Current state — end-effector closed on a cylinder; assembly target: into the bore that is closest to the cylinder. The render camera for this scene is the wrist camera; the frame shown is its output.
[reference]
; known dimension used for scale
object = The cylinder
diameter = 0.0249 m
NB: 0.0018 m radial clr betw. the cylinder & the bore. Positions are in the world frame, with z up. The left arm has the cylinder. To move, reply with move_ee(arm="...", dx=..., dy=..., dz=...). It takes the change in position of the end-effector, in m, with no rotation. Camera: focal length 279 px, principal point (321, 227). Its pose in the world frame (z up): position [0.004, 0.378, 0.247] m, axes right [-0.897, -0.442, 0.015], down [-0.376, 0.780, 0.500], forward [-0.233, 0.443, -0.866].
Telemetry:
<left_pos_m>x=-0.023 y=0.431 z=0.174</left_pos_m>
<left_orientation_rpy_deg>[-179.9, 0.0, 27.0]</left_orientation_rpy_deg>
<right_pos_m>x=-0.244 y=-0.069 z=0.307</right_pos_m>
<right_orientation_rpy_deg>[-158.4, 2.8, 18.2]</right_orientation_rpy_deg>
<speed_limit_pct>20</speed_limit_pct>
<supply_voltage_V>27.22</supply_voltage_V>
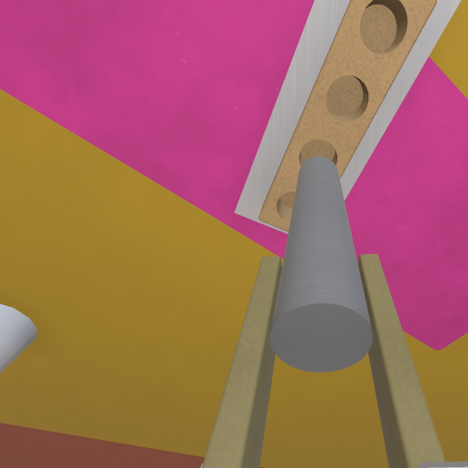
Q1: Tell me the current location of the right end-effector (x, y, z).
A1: x=-0.244 y=-0.069 z=0.307
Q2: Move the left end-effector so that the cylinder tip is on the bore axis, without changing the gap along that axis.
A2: move_ee(arm="left", dx=0.000, dy=0.000, dz=0.000)
